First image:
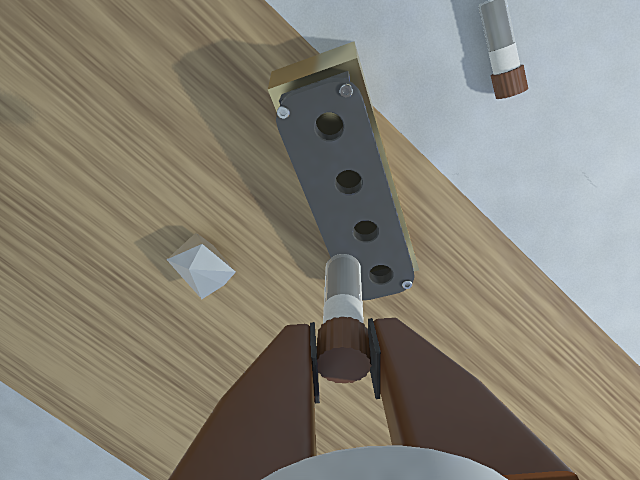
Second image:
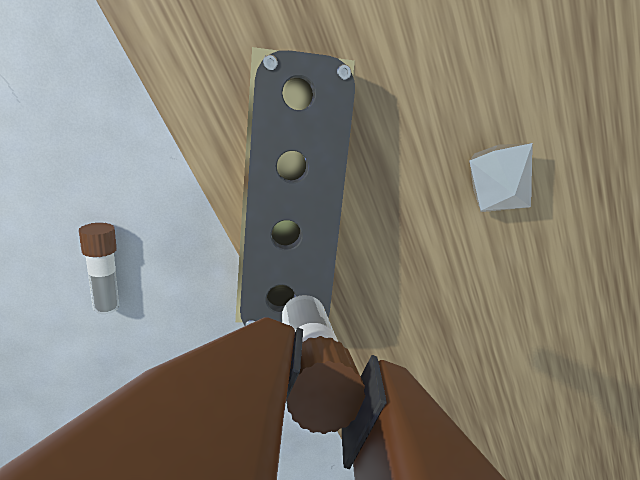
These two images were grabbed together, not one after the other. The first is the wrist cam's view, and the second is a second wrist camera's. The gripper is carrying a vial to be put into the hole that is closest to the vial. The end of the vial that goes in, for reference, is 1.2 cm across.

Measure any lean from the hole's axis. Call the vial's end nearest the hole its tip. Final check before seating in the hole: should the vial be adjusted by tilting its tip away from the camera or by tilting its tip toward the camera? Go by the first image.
It should be adjusted by tilting its tip 2° away from the camera.

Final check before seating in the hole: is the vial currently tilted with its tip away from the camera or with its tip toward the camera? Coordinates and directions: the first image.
It is tilted with its tip 2° toward the camera.

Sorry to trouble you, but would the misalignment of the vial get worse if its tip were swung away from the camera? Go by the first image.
No

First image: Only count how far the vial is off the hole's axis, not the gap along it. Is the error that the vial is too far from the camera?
No

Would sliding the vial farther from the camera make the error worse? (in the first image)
No

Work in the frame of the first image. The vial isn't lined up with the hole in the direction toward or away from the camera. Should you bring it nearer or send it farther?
Farther

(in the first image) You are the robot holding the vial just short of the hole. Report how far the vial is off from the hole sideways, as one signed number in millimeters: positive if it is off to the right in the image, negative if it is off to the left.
-1.8 mm

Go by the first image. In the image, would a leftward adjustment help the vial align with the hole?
No

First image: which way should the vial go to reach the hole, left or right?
right
